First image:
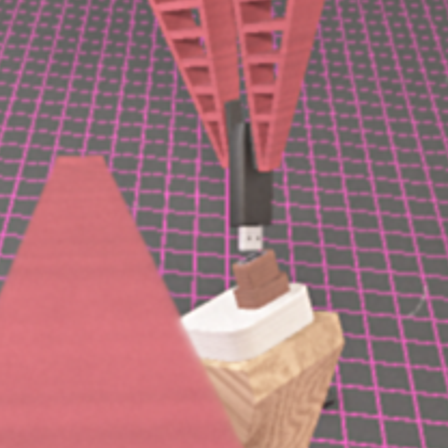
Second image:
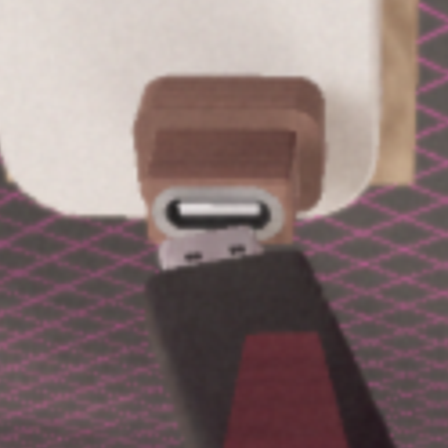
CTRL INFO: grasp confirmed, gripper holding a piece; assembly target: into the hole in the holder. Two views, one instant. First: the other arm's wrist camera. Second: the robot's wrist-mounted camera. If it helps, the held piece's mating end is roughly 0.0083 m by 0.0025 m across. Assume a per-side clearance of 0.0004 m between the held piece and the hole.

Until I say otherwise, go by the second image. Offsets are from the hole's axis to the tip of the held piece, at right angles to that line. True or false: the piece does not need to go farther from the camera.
True
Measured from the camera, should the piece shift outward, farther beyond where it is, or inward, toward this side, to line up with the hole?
Inward
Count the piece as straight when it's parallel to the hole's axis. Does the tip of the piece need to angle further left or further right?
Further right
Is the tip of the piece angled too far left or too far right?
Too far left
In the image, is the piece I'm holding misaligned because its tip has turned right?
No
